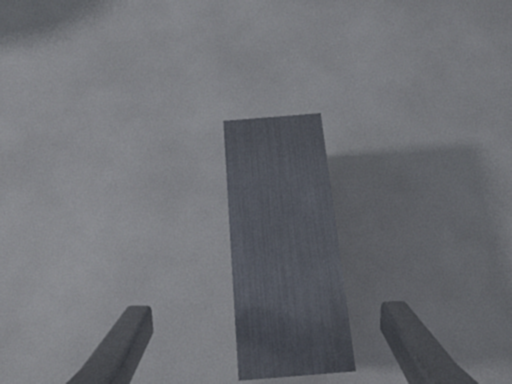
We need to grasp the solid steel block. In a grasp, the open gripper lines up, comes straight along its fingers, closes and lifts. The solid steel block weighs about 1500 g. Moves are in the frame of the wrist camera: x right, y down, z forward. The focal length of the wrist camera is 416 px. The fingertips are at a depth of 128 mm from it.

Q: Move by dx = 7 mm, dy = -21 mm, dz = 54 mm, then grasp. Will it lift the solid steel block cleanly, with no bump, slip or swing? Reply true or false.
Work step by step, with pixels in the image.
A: Open fingertips: (198, 235) and (358, 232)
Their height above the table: 22 mm
Way in: clear.
The fingers overlap it by 36 mm from their tips.
Width at the pads: 40 mm
Once gripped, the pads press on it head-on.
Weight: about 1500 g
Center of mass: (281, 245)
The pads can hold that.
Answer: true
